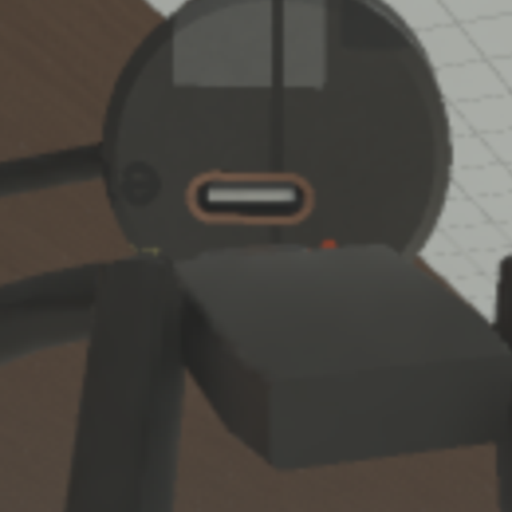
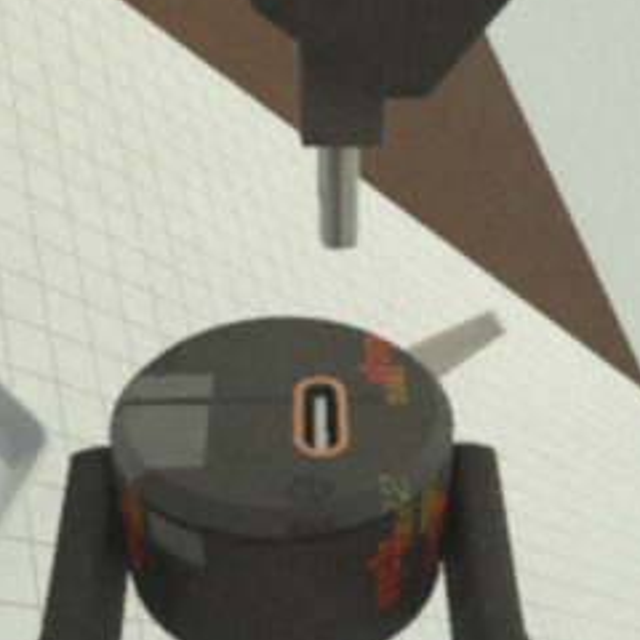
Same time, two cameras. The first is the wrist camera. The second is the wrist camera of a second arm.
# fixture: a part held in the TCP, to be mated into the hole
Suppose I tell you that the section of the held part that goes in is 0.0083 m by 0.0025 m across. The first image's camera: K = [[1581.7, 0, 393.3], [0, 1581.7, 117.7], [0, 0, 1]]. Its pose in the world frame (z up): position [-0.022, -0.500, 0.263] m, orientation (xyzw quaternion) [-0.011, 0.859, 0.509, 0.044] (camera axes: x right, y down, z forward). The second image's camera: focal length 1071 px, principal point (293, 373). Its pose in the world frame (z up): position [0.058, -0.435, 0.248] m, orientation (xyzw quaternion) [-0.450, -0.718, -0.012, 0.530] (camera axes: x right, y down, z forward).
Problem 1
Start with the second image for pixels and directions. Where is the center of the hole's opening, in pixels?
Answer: (320, 415)

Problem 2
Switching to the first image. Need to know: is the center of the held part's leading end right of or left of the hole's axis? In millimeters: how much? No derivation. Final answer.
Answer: 1 mm right

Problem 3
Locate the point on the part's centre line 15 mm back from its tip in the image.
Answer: (314, 327)

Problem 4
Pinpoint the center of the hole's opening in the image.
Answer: (250, 198)

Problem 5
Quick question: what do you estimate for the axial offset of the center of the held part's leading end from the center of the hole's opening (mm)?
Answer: 15

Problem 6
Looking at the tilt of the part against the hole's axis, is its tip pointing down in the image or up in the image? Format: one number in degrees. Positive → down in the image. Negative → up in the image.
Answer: 0

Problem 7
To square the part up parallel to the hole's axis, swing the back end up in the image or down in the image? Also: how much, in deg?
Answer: 0°

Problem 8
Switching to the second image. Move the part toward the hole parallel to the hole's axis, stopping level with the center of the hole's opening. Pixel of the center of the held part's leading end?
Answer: (336, 406)

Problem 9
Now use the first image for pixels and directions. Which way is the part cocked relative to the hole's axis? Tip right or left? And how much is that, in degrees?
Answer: 18° left

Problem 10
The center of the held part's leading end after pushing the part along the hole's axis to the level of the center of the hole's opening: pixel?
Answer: (265, 213)

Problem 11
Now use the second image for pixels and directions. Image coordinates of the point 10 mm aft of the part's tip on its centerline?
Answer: (337, 92)

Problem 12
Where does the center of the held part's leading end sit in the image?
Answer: (337, 239)

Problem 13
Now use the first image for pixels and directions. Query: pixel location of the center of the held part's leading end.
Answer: (251, 263)

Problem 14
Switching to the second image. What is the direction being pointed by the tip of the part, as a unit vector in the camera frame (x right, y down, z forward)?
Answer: [0.01, 0.95, 0.30]

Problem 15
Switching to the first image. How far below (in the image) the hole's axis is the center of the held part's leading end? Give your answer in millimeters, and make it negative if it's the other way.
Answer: 1

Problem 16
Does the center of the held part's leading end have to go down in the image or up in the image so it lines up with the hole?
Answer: Up

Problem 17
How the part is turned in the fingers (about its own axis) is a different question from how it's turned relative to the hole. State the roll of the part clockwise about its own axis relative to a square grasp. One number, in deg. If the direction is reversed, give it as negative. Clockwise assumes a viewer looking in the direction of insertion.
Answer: 0

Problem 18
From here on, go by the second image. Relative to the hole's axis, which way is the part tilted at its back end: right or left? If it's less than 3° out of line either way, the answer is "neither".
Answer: neither
